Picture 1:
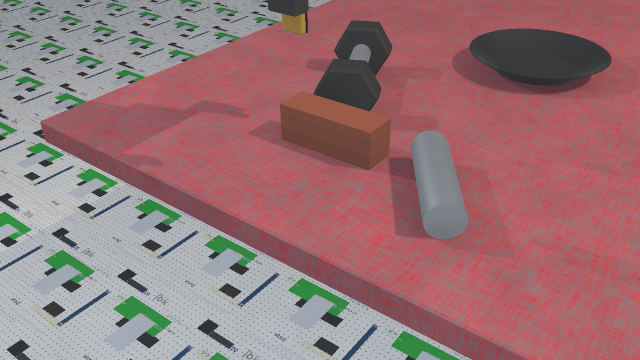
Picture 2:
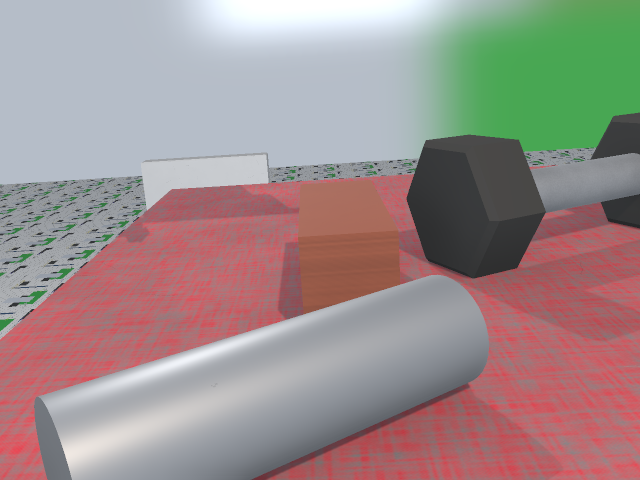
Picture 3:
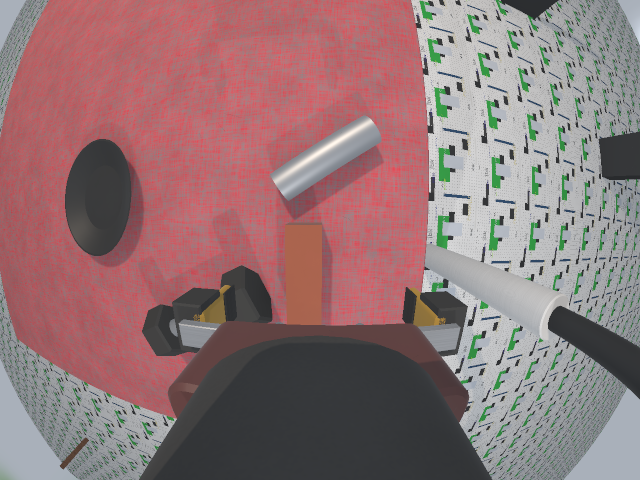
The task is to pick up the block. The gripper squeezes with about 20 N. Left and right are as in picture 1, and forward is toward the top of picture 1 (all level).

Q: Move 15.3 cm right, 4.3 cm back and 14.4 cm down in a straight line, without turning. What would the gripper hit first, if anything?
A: The steel rod
